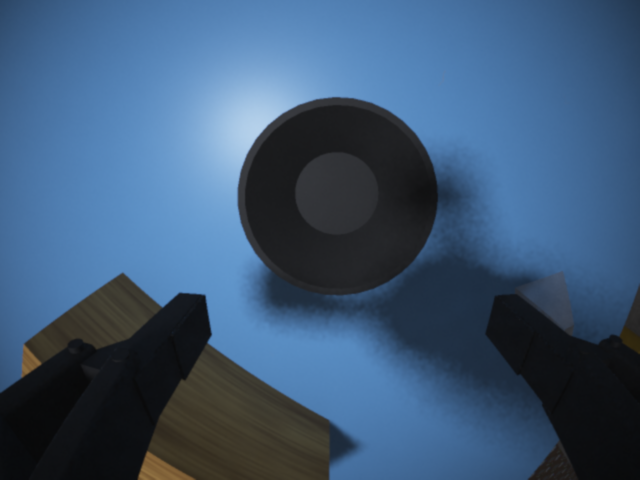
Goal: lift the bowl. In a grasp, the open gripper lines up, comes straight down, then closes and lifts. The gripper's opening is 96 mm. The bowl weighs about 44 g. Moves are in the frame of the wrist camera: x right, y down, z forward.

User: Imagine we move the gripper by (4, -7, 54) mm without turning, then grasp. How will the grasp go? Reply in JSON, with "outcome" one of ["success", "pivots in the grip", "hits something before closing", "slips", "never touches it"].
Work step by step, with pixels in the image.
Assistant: Open fingertips: (253, 276) and (442, 278)
Their height above the table: 19 mm
Way in: clear.
The fingers overlap it by 8 mm from their tips.
They meet a corner or a slope.
That's too steep for friction to hold.
Answer: {"outcome": "slips"}
